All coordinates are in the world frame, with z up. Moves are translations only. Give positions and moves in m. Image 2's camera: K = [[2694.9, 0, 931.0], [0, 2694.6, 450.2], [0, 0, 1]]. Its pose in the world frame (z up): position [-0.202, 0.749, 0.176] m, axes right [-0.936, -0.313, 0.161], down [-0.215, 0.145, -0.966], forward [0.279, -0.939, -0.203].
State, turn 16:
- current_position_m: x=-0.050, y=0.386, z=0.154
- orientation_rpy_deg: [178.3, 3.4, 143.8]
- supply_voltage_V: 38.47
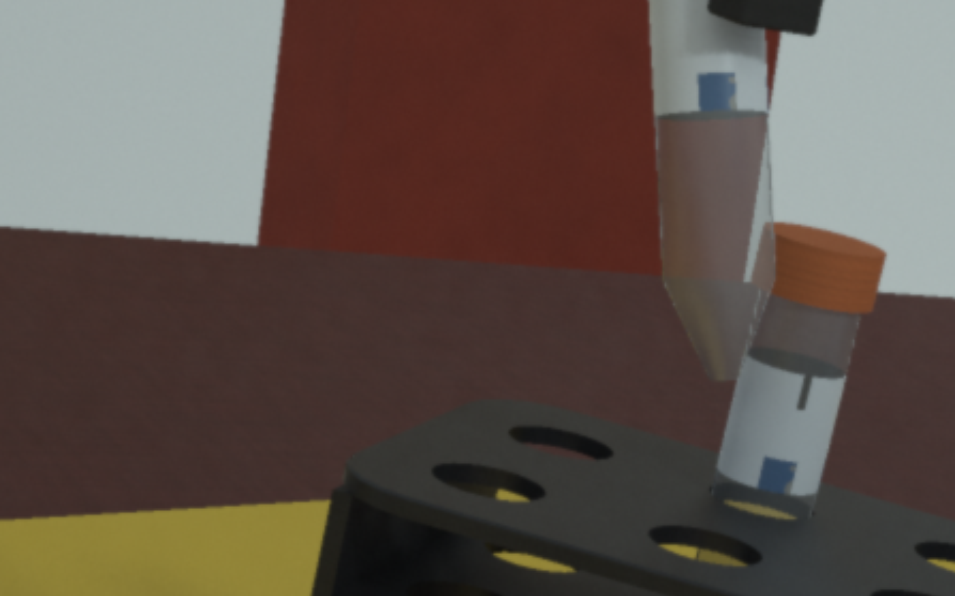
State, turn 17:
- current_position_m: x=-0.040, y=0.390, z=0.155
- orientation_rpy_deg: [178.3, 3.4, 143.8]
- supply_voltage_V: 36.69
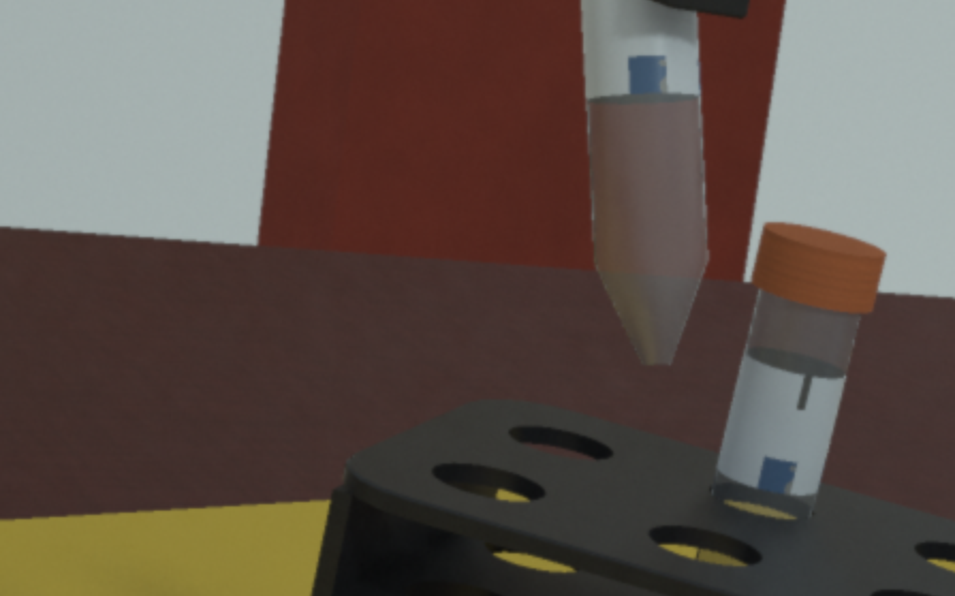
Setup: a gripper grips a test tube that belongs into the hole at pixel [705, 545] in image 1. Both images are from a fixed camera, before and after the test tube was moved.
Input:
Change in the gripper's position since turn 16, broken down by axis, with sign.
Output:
x=0.010, y=0.004, z=0.001

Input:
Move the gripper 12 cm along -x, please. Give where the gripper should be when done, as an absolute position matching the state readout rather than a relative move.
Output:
x=-0.160, y=0.390, z=0.155
